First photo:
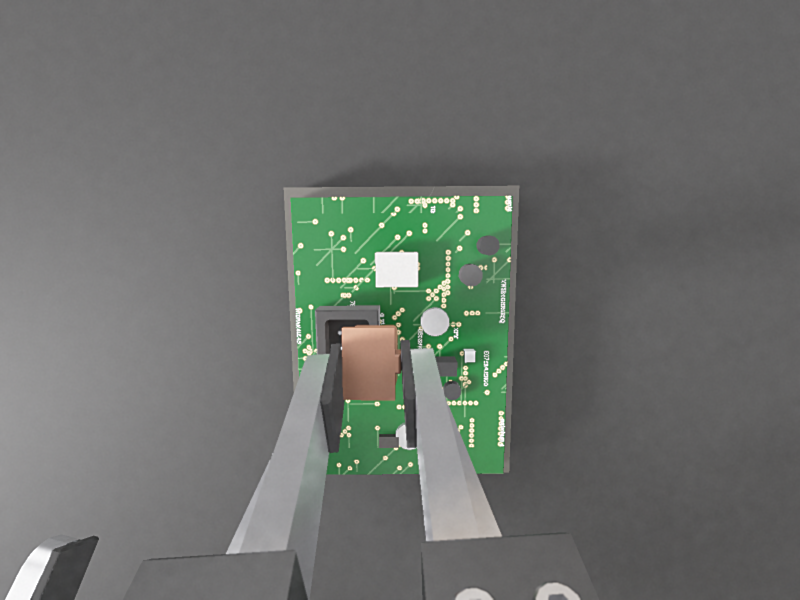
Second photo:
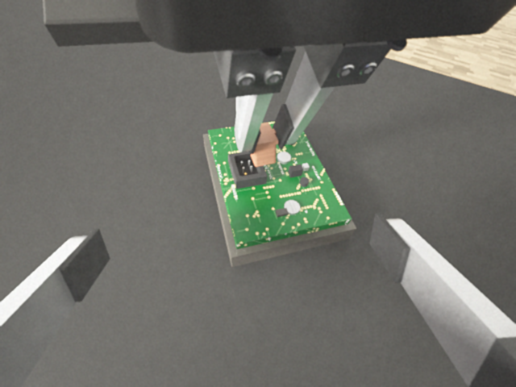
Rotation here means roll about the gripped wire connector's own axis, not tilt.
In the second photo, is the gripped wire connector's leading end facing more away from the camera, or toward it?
away

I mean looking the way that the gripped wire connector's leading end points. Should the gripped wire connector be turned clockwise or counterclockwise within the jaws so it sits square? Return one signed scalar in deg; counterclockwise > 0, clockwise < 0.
+3

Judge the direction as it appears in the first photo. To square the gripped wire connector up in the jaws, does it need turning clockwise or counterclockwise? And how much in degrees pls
counterclockwise, 3°
